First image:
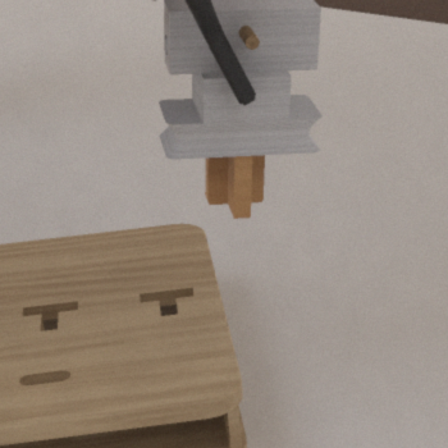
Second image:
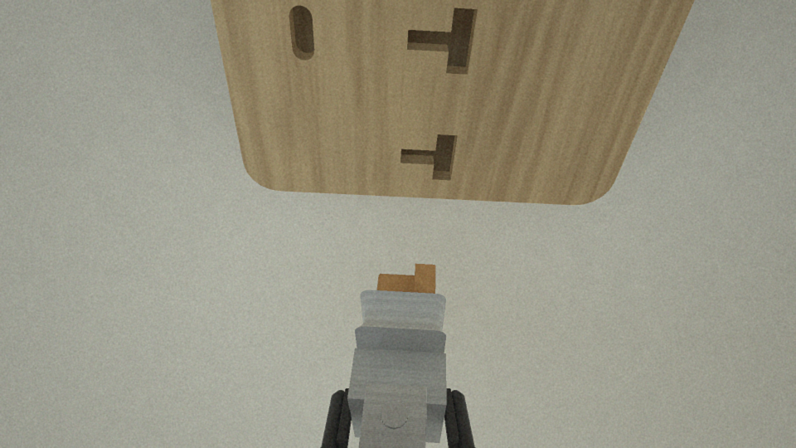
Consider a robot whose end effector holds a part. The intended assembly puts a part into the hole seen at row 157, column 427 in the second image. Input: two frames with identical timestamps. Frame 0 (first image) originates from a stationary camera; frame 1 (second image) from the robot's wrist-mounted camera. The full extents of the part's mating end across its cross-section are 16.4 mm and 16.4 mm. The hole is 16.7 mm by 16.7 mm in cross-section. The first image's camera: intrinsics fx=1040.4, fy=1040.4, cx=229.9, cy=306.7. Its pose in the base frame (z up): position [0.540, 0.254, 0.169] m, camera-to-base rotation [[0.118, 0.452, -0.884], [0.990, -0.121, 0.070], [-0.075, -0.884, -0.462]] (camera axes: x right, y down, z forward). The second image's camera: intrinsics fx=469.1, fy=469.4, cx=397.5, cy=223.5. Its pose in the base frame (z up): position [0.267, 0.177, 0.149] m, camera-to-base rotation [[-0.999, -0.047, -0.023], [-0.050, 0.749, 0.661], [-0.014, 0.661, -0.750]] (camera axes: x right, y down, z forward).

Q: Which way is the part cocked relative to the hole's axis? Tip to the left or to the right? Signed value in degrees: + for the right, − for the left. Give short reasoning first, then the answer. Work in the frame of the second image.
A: Tip at (406, 279)
30 mm back along its center line: (400, 375)
If it were straight, that would be at (406, 370)
The difference has a component of 6.9 px to the left
At about 4.0 px/mm, that's 6.9 / 4.0 = 1.7 mm
Its rear end leans asin(1.7 / 30) = 3° that way, so its tip points to the right
Answer: 3

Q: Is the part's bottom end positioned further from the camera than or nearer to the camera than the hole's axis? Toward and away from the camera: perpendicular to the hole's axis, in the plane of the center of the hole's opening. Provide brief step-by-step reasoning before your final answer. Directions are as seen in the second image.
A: The second image: tip at (406, 279), hole at (427, 157)
The first image: tip at (237, 207), hole at (167, 302)
Let g be the gap along the axis, d the offset away from the second image's camera, and s the offset to the right in the second image
s ≈ -7.3 mm
In the second image it looks 35.3 mm out along the axis: 0.55 g + 0.83 d + 0.04 s = 35.3
In the first image it looks 25.2 mm out along the axis: 0.89 g + 0.05 d + 0.45 s = 25.2
Solving: g = 30.7 mm, d = 22.5 mm
Answer: Further

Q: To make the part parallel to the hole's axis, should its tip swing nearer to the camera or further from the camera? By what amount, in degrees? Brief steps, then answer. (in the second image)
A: If it were straight, the part would be seen about 48° from end-on
It's seen about 53° from end-on
Its rear end leans 53 - 48 = 5° further from the camera, so its tip points nearer to the camera
Answer: Further, 5°
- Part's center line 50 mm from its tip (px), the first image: (241, 34)
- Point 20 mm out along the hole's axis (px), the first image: (160, 243)
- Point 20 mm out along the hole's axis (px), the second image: (429, 196)
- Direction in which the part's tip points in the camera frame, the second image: [0.07, -0.72, 0.69]
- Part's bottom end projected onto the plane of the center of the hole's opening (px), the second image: (406, 212)
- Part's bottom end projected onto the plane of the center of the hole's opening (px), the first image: (244, 301)

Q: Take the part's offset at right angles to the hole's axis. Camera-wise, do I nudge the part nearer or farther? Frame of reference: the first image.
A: farther

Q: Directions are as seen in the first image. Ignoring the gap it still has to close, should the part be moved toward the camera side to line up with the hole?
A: No
